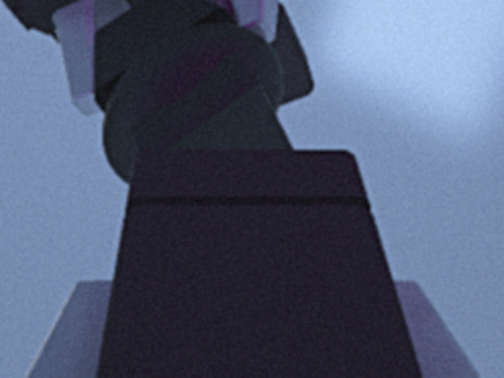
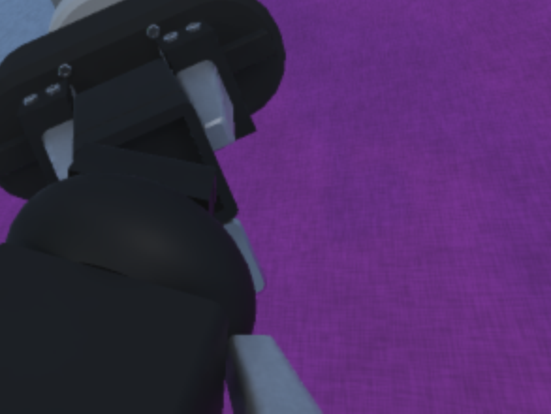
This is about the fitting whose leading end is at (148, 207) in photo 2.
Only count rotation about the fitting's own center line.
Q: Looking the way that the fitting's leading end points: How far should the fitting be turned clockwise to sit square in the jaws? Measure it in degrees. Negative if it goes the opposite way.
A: 3.4

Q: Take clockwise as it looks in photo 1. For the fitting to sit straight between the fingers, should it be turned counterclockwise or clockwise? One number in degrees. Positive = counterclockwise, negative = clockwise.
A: 3.4
